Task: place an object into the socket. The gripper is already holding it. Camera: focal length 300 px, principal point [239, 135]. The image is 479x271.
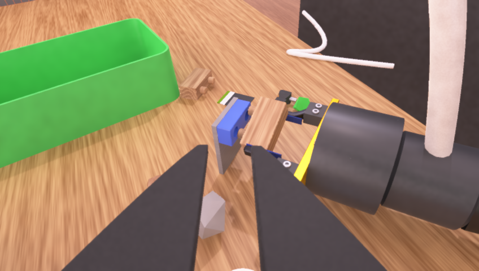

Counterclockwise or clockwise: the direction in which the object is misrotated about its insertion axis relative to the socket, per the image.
counterclockwise
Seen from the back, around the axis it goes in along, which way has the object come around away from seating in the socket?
Counterclockwise
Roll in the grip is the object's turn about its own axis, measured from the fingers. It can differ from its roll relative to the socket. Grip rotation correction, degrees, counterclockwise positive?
-25.3°
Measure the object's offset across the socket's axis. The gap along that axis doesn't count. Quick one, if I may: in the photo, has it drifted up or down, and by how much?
Up, 2.3 mm
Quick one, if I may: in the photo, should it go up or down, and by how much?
Down, 2.3 mm
